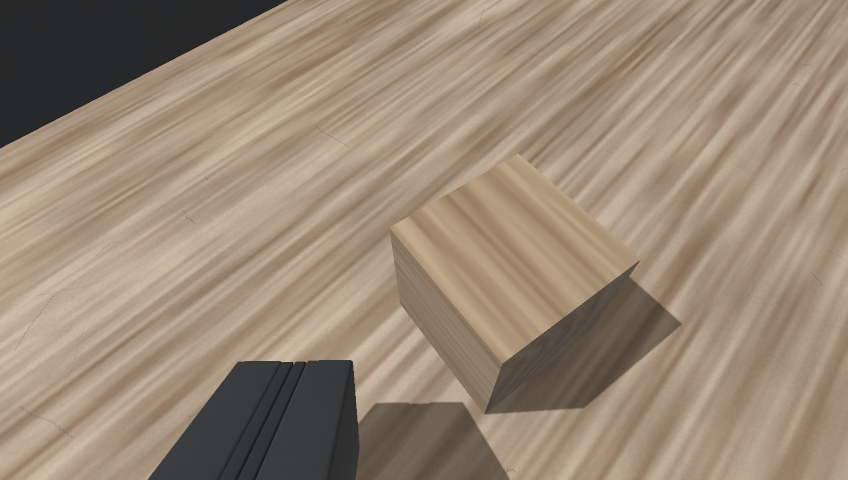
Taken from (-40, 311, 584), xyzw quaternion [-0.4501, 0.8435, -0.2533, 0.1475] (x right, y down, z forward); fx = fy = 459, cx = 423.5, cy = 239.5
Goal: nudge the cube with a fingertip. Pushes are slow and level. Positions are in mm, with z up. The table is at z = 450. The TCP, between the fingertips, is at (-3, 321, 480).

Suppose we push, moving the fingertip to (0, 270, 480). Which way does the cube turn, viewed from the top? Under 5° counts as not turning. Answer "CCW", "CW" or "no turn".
no turn

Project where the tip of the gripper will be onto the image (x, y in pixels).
(478, 283)

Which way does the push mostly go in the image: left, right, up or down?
right
